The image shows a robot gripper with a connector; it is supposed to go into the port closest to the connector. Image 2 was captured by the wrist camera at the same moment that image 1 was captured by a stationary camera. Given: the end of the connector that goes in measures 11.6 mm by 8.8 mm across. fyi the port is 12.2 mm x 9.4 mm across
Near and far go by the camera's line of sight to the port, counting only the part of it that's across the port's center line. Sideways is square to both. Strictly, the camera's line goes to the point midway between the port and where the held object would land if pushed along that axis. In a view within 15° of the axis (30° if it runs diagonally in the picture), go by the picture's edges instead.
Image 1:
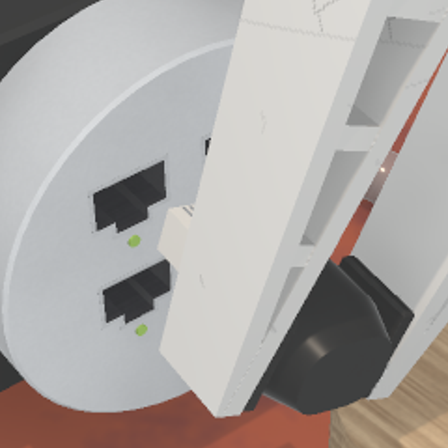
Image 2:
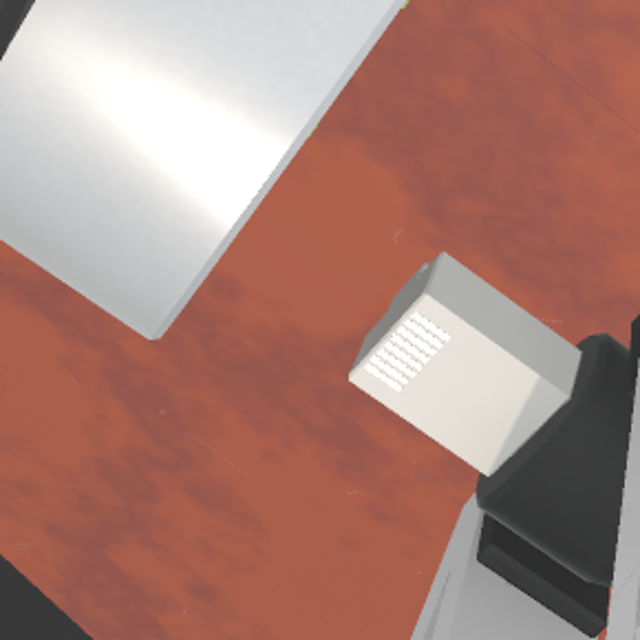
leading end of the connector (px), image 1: [196, 221]
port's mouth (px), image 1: [130, 195]
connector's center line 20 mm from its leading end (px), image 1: [281, 310]
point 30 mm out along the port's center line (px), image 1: [256, 313]
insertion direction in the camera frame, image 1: [-0.54, -0.57, 0.62]
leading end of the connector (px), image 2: [394, 314]
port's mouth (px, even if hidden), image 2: [265, 190]
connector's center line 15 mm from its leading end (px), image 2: [536, 416]
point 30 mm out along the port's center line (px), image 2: [553, 395]
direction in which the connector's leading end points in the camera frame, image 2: [-0.78, -0.57, -0.28]
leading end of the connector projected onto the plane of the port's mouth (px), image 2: [250, 212]
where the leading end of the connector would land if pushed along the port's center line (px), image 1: [138, 168]
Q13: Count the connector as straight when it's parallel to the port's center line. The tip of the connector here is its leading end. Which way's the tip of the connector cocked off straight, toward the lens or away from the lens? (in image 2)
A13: Toward
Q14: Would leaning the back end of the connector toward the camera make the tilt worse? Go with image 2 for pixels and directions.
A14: No
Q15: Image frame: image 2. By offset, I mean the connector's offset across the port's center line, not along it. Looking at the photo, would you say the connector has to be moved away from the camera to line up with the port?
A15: Yes
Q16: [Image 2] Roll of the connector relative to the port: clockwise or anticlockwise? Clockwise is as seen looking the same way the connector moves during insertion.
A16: clockwise
